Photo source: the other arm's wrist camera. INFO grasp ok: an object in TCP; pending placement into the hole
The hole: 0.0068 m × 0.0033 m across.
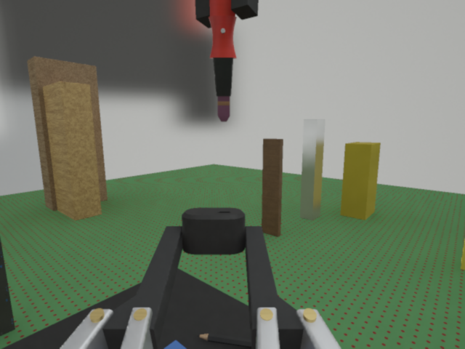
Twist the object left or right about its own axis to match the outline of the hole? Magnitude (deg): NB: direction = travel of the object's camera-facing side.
Unclear from this view: somewhere between 8° left and 31° right. A closer look or another angle would help.

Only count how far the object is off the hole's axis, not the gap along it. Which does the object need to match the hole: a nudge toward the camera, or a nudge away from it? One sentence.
It needs a nudge toward the camera.

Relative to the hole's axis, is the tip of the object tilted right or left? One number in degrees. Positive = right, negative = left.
0
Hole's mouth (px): (224,211)
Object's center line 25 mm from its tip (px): (223,71)
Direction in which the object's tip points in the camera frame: [0.00, 0.97, 0.25]
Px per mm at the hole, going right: 1.9
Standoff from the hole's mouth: 0.0469 m
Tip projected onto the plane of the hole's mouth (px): (224,207)
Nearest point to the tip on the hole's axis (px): (223,120)
